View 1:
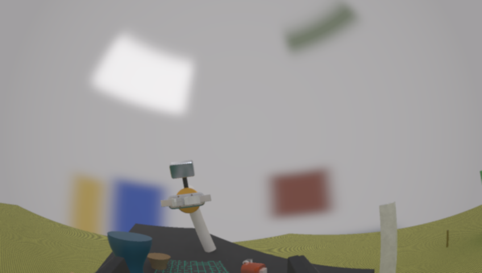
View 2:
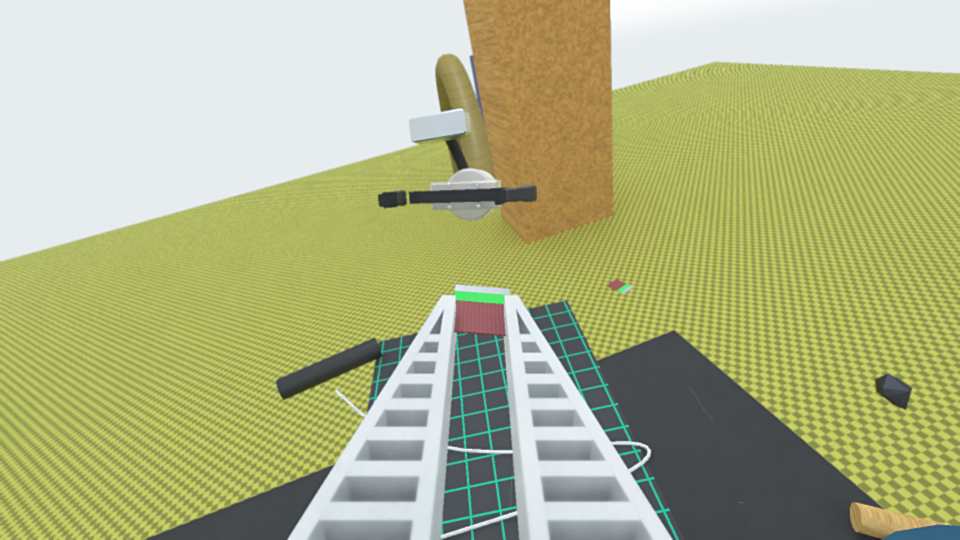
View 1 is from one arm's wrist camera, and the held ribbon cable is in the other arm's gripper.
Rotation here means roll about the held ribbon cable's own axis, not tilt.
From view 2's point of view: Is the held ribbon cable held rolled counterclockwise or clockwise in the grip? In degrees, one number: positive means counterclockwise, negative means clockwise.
-6

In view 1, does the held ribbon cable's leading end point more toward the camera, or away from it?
Toward
